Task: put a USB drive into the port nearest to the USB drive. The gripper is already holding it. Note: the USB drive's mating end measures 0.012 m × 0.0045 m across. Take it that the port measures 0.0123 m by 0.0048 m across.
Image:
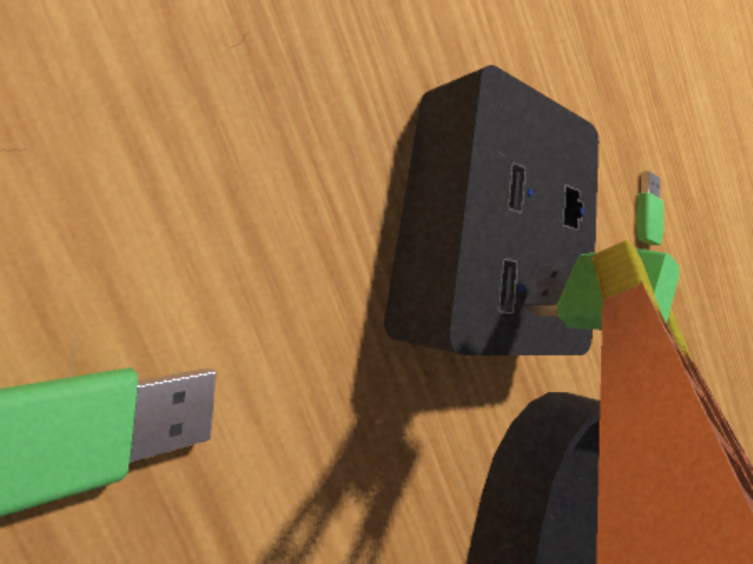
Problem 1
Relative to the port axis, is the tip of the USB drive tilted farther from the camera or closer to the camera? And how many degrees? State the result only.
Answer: farther, 4.7 degrees

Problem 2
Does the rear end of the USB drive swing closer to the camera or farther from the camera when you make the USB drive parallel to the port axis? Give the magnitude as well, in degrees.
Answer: farther, 4.7 degrees
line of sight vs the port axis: 46.3 degrees
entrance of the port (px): (508, 285)
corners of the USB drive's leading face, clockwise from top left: (542, 264), (552, 275), (533, 316), (522, 304)

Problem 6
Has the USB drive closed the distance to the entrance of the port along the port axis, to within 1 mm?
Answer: no

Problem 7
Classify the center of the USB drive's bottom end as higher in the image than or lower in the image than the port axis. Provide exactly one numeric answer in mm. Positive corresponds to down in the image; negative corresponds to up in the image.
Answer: 0.5

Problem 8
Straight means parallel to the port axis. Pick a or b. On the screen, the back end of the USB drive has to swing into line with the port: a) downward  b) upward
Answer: a

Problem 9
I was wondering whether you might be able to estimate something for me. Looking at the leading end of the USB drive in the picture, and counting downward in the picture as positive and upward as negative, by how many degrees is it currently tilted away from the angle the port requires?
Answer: +2.6°
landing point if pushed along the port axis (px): (519, 288)
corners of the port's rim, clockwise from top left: (504, 259), (516, 262), (512, 312), (499, 310)
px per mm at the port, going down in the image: 4.1

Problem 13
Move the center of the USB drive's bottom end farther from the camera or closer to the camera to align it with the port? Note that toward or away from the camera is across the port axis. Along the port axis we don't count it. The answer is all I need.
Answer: closer
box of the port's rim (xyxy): [499, 259, 516, 312]
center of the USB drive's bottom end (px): (538, 289)
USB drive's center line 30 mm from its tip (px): (645, 289)
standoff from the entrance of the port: 6.3 mm
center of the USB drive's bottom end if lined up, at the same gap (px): (527, 286)

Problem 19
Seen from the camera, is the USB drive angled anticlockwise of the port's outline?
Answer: No

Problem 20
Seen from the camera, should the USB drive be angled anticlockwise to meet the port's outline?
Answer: Yes
